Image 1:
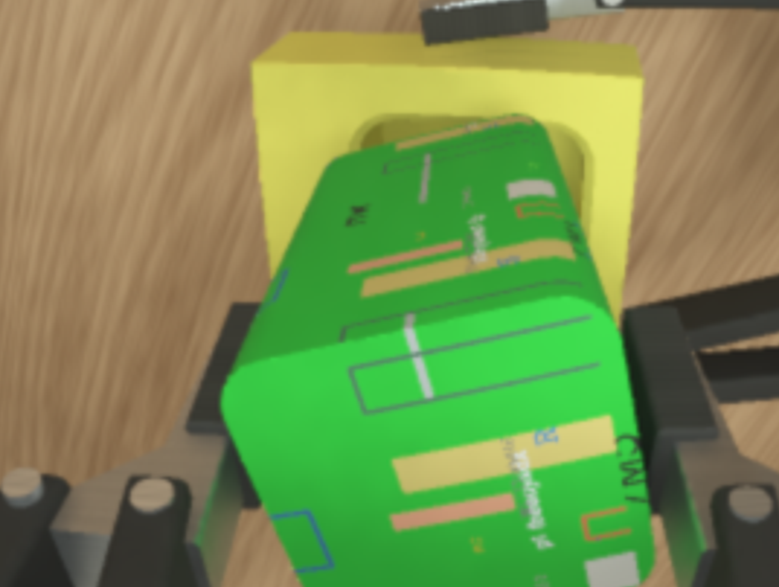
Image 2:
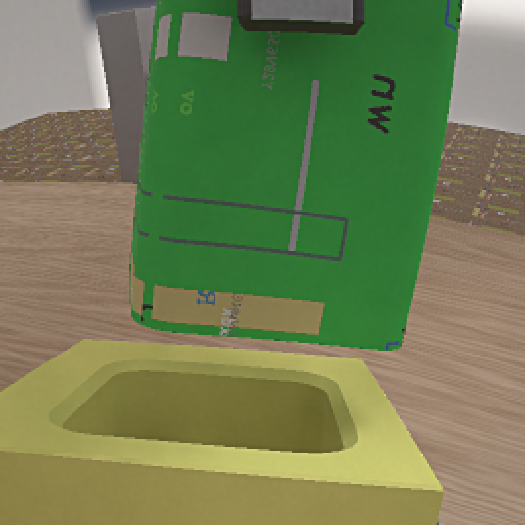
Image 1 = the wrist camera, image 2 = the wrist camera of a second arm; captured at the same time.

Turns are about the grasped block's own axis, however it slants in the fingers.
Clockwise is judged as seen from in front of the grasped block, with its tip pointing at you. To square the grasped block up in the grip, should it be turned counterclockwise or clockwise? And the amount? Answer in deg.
counterclockwise, 15°
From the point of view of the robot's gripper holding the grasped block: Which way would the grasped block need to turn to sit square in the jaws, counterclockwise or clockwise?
clockwise
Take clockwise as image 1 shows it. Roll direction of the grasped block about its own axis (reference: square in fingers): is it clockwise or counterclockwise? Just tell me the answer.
counterclockwise
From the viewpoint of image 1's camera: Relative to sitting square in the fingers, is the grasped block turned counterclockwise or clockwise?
counterclockwise
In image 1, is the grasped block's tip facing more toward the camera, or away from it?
away
